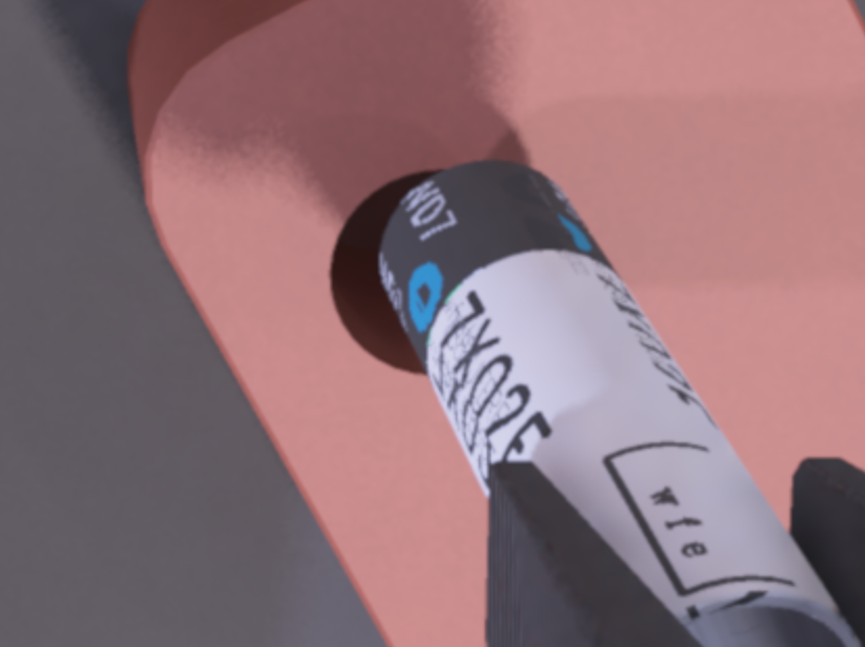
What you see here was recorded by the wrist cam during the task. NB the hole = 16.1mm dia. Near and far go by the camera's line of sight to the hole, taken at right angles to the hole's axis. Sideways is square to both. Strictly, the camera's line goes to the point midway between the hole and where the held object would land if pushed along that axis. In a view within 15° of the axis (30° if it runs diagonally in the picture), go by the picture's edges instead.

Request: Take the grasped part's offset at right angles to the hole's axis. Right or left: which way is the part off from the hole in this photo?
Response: It's off to the right.

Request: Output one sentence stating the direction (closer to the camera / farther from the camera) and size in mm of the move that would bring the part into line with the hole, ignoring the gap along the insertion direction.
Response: Move it 3.4 mm farther from the camera.

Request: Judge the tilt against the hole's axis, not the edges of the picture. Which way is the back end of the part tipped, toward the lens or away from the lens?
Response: Away from the lens
